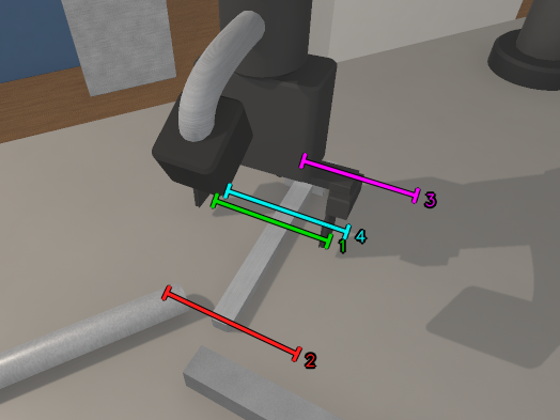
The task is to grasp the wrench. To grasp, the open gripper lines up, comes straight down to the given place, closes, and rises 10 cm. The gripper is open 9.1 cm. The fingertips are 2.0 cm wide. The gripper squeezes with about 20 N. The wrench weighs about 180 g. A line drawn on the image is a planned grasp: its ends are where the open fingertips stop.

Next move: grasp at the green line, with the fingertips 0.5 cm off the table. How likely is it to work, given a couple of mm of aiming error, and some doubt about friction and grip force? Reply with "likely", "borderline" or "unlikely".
likely
